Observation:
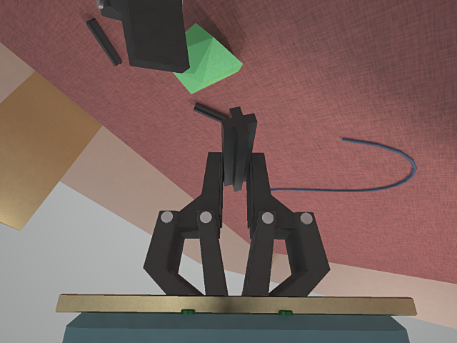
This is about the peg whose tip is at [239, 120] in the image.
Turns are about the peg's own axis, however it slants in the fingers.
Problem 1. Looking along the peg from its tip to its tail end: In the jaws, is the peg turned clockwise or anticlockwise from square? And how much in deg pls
15° anticlockwise
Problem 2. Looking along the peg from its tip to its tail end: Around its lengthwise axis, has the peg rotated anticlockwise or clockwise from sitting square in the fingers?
Anticlockwise
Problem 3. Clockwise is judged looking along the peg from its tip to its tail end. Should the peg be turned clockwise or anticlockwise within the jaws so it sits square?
Clockwise
